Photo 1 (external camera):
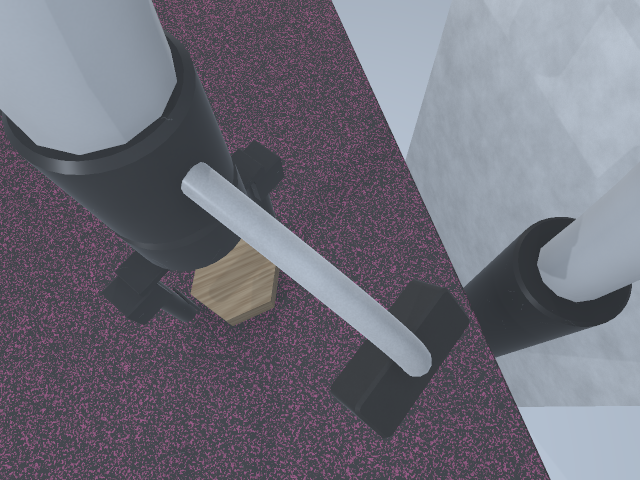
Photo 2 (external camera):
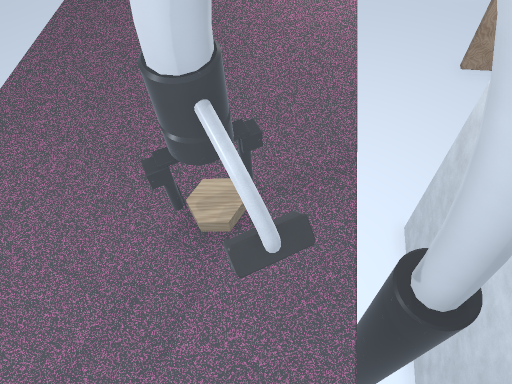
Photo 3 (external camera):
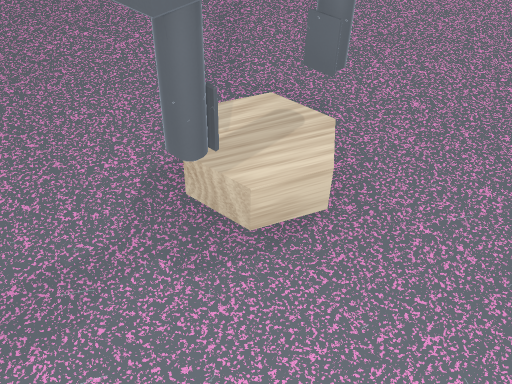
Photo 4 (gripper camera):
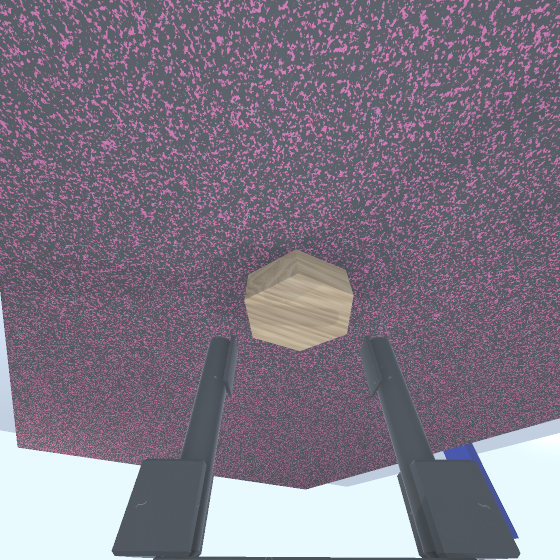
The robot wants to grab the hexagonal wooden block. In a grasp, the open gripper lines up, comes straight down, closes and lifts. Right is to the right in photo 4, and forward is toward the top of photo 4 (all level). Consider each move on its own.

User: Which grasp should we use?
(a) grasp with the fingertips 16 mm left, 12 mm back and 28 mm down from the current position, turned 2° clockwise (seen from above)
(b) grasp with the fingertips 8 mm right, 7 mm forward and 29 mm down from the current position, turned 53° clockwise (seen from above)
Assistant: (b)

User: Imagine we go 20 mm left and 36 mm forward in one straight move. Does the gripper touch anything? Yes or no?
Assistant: No

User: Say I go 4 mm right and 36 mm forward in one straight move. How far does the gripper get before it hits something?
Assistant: All the way

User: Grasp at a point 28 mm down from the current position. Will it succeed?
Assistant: Yes.

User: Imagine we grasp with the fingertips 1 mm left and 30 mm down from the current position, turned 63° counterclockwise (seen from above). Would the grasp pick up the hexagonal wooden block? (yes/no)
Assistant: yes

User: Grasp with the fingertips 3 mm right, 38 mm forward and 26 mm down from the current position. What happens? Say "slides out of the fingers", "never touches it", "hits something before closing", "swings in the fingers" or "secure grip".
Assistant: slides out of the fingers
